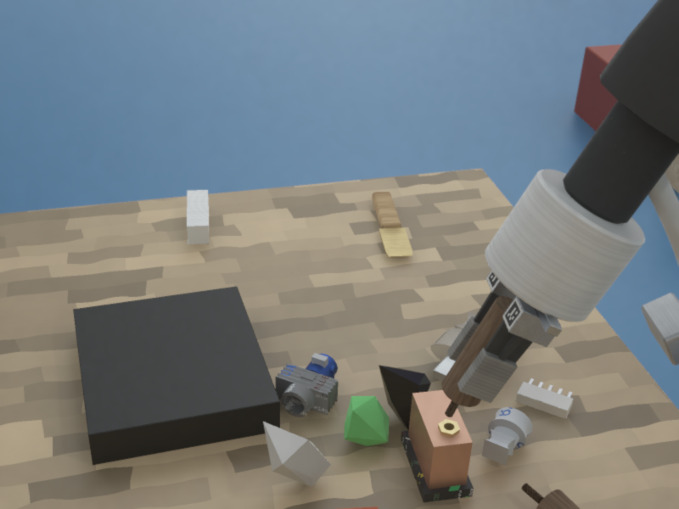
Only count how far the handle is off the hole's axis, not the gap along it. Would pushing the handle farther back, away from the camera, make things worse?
No
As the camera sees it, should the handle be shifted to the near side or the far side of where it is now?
the far side
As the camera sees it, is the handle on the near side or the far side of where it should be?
the near side
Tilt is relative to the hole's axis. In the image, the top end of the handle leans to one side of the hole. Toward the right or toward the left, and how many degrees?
Toward the right, 16°
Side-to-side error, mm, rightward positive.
-1.4 mm
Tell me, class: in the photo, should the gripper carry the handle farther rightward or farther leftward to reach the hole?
It should carry it farther rightward.
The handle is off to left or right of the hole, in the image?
Left
